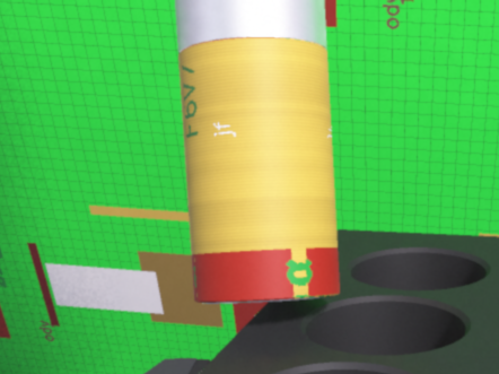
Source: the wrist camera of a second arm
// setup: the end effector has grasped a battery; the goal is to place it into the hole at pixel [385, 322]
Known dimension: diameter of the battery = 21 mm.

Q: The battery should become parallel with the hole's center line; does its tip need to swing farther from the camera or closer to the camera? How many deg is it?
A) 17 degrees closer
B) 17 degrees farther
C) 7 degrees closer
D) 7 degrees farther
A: B
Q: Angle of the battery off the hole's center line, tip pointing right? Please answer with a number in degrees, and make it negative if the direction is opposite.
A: 1
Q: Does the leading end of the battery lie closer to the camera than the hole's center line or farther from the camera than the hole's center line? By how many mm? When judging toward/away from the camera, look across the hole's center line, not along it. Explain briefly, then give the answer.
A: Tip at [268, 299], hole at [385, 322]
Gap along the axis ≈ 3.0 mm
Pushed straight in, it lands at [269, 318]
Its miss has a component of 7.8 px farther from the camera
Scale that way ≈ 2.41 px/mm
Offset = 7.8 / 2.41 = 3.2 mm
=> Farther, 3.2 mm
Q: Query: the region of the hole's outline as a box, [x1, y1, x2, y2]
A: [306, 296, 465, 353]
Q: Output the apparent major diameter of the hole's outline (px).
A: 160 px
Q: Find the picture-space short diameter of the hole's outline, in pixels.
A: 56 px
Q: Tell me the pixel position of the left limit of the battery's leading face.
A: [195, 303]
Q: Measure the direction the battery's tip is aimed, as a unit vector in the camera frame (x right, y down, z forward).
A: [0.05, 1.00, 0.08]
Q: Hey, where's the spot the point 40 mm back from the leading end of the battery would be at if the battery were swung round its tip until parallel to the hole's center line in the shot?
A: [251, 7]
